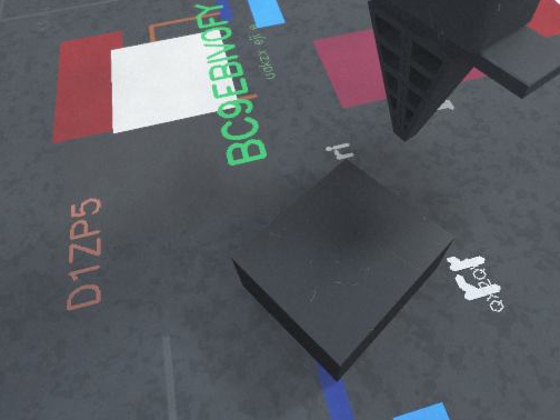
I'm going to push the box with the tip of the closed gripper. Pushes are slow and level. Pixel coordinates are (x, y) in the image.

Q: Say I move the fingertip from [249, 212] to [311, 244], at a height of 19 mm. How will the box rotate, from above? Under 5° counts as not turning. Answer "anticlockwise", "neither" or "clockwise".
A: neither

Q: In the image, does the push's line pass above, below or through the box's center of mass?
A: Through it

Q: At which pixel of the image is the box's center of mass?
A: [341, 263]

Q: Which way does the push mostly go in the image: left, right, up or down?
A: right
